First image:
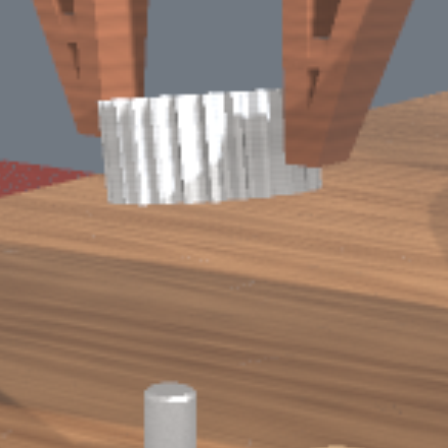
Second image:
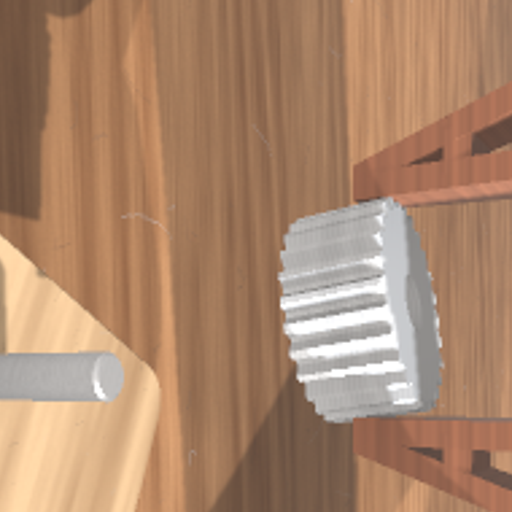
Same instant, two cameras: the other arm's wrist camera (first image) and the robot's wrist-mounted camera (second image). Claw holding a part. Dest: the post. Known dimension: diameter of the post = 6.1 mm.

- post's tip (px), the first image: (169, 389)
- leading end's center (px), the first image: (215, 194)
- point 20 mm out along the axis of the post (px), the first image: (169, 217)
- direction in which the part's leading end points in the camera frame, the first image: [0.06, 0.95, 0.30]
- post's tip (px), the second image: (111, 377)
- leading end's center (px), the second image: (320, 321)
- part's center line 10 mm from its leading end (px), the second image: (398, 306)
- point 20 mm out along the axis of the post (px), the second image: (261, 377)
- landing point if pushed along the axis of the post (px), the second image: (193, 325)
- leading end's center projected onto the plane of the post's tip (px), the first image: (213, 340)

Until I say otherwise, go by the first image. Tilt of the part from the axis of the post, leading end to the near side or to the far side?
near side

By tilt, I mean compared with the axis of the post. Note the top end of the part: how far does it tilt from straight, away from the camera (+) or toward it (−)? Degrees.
7.2°

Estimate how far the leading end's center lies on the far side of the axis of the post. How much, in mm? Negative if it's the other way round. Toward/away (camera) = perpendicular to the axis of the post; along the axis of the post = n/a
+20.0

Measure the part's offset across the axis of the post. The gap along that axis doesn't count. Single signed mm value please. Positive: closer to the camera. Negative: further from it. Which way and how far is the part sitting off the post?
-20.0

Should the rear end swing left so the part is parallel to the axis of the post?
no

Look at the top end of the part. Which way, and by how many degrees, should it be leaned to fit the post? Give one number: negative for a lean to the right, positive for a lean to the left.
-5.3°

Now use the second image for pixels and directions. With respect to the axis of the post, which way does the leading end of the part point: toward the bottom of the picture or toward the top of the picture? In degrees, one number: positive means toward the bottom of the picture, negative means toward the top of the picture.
+8.3

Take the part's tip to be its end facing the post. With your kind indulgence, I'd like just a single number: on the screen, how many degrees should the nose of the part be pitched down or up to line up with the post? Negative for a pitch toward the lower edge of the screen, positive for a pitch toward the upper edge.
+8.3°

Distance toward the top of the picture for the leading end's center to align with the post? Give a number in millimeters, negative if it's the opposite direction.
-6.4
